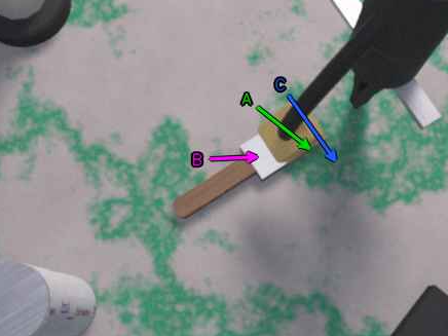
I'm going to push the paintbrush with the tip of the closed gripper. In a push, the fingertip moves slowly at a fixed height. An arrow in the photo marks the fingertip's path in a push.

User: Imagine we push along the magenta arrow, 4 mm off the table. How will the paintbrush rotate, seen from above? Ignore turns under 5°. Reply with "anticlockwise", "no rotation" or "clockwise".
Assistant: no rotation
